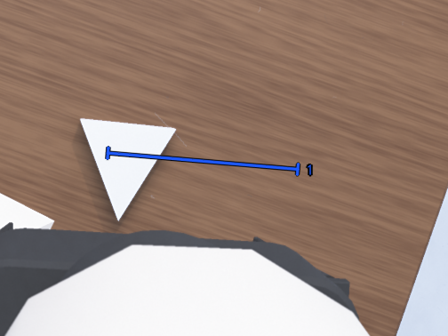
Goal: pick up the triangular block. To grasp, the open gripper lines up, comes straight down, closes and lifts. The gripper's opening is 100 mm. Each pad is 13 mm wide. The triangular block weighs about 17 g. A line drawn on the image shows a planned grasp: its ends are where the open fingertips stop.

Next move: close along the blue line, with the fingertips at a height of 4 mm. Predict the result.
A finger hits the triangular block on the way in.
